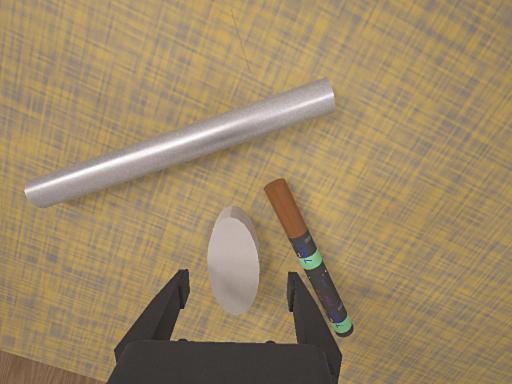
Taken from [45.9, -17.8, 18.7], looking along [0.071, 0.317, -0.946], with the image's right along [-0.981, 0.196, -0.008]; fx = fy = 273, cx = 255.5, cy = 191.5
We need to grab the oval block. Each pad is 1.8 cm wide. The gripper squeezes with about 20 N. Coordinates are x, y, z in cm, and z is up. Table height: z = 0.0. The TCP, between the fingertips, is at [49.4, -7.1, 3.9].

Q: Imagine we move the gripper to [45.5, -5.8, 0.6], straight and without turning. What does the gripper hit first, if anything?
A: The oval block

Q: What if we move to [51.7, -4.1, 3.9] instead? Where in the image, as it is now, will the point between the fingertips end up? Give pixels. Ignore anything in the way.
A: [214, 322]

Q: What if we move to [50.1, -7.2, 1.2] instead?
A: [230, 258]
